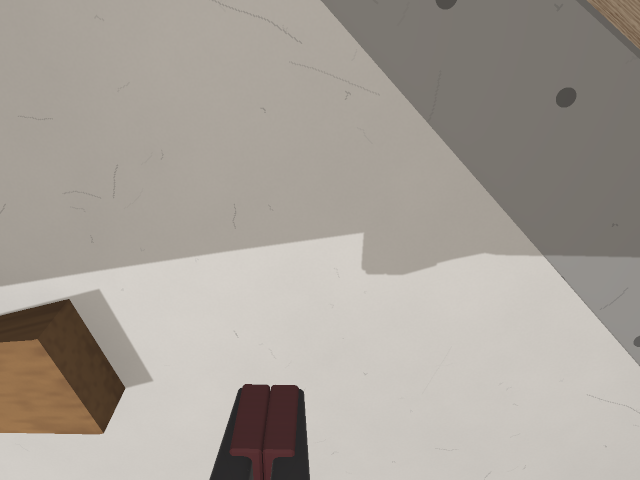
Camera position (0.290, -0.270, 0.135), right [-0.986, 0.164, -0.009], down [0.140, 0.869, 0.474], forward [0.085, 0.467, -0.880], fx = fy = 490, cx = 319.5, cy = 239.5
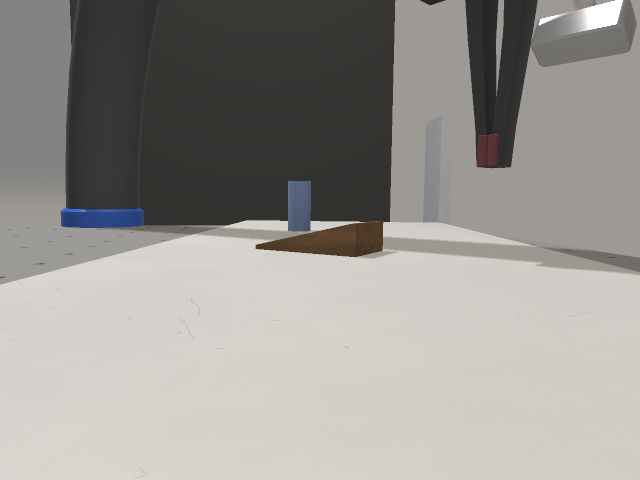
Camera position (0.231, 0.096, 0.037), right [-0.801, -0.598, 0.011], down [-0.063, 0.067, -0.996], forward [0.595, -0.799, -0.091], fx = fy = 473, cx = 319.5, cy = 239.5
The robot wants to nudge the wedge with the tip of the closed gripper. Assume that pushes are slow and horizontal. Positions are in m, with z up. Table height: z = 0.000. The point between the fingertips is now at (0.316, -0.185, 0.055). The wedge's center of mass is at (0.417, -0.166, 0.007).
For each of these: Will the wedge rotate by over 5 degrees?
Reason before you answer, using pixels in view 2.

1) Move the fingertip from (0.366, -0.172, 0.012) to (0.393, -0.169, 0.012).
Center of mass: (331, 240)
Path: (403, 236) to (363, 234)
Looking along the push, its line passes 0.001 m right of the center of mass.
That leaves almost no lever to turn it.
Answer: No.
